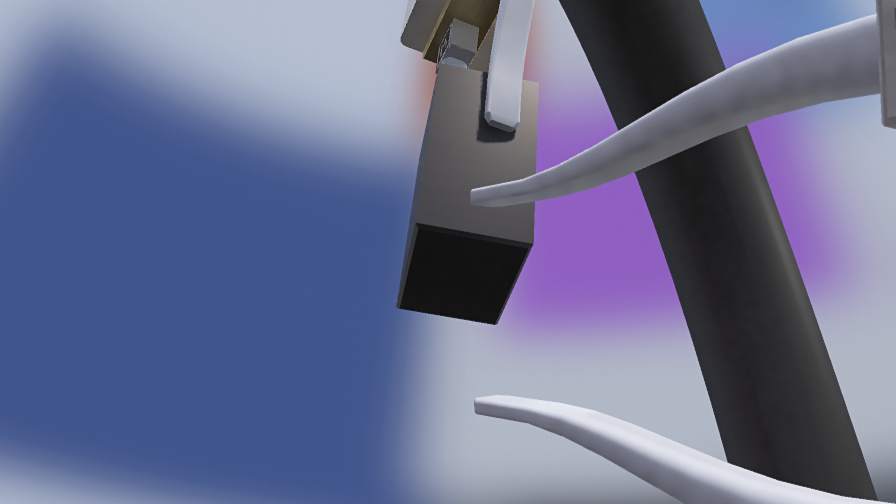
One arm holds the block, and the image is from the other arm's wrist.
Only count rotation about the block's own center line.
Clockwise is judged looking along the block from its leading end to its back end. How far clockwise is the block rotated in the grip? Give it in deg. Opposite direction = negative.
-11.4
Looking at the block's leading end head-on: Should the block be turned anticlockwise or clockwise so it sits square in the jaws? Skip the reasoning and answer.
clockwise
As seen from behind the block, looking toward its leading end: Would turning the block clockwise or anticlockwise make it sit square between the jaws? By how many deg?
11.4° anticlockwise
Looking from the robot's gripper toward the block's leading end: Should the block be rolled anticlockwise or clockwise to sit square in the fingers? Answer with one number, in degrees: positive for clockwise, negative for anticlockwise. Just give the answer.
-11.4
